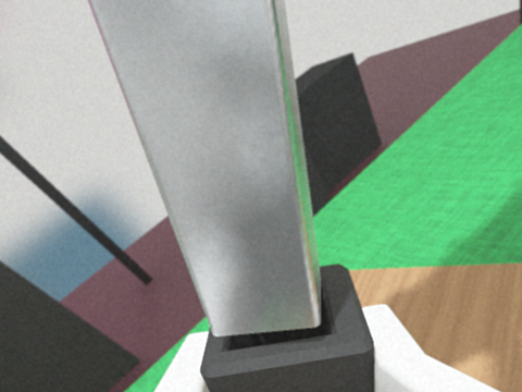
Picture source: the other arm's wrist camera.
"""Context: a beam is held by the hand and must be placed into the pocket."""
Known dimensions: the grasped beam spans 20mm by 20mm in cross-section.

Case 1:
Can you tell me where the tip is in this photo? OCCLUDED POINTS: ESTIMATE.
[272, 303]

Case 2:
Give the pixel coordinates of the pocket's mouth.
[279, 309]

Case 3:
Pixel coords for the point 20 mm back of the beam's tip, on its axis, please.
[248, 202]

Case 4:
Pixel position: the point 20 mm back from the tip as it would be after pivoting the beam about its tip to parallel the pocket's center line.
[247, 205]

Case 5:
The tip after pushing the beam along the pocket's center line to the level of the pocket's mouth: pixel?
[275, 317]

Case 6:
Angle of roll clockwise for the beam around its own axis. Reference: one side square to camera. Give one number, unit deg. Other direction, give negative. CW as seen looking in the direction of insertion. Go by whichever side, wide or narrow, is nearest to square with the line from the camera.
+13.4

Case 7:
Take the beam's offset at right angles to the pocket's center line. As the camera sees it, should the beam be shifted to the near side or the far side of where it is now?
the far side

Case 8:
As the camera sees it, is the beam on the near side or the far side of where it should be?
the near side

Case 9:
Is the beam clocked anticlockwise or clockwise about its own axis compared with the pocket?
Clockwise

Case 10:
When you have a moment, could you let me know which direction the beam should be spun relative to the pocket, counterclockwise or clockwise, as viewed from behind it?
Counterclockwise

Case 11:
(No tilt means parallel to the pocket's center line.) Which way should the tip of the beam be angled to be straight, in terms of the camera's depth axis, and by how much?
Away from the camera, 4.3°

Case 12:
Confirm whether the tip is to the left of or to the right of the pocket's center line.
Left

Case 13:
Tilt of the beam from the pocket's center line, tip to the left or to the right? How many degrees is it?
0.8 degrees left

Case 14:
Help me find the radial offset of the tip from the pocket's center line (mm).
2.9
